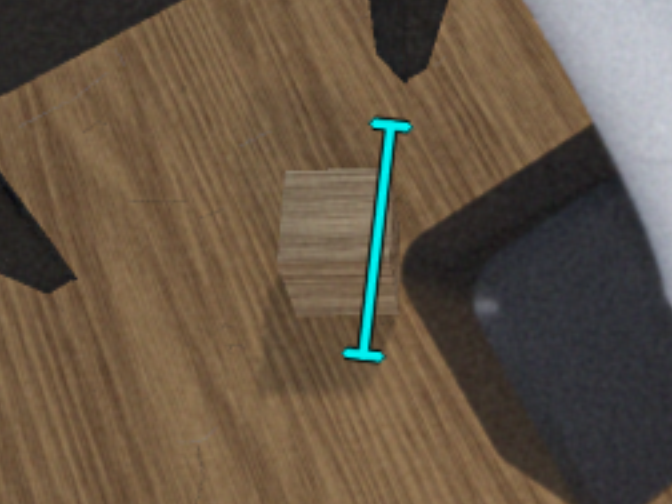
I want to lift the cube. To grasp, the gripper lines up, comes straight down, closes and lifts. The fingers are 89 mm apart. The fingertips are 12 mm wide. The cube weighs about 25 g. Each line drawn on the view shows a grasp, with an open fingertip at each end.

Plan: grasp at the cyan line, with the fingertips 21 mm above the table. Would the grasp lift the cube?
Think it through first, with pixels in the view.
Open fingertips: (363, 354) and (390, 125)
Way in: clear.
The fingers overlap it by 14 mm from their tips.
Width at the pads: 35 mm
Once gripped, the pads press on it head-on.
Weight: about 25 g
Center of mass: (343, 244), 13 mm horizontally from the middle of where it's gripped
The pads can hold that.
Answer: Yes.
